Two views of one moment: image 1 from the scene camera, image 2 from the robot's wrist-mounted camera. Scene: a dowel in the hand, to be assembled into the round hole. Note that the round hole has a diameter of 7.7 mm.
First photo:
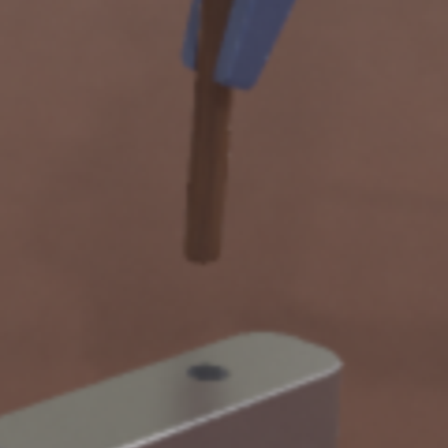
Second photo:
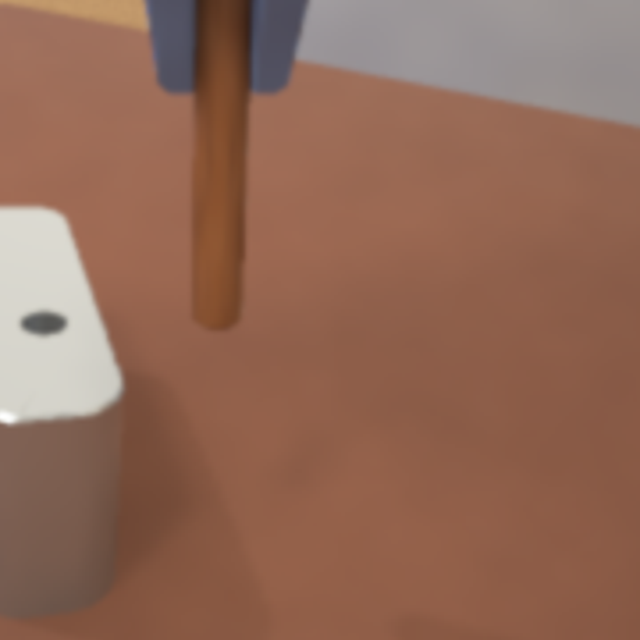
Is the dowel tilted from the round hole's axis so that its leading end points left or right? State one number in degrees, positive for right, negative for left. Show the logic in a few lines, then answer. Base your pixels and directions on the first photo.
Leading end at [201, 259]
30 mm back along its center line: [212, 104]
If it were straight, that would be at [205, 102]
The difference has a component of 7.7 px right
At about 5.47 px/mm, that's 7.7 / 5.47 = 1.4 mm
Its top leans asin(1.4 / 30) = 3° that way, so its leading end points left
Answer: -3

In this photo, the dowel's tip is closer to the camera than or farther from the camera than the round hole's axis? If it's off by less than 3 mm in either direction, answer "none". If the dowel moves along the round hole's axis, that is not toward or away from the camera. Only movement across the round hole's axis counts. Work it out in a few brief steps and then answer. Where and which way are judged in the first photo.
The first photo: leading end at [201, 259], round hole at [207, 372]
The second photo: leading end at [216, 322], round hole at [44, 323]
Let g be the gap along the axis, d the offset away from the first photo's camera, and s the offset to the right in the first photo
s ≈ -1.7 mm
In the first photo it looks 20.6 mm out along the axis: 0.93 g + 0.36 d = 20.6
In the second photo it looks 24.0 mm across the axis (right is positive): 0.76 d - 0.65 s = 24.0
Solving: g = 10.5 mm, d = 30.1 mm
Answer: Farther
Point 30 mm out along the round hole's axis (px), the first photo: [212, 204]
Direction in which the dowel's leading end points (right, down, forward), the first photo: [-0.06, 0.98, 0.19]
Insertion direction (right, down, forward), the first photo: [-0.01, 0.99, 0.15]
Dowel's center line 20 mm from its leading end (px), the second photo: [219, 190]
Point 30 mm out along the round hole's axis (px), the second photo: [45, 144]
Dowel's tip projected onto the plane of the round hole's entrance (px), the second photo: [211, 385]
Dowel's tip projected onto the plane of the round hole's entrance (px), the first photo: [199, 312]
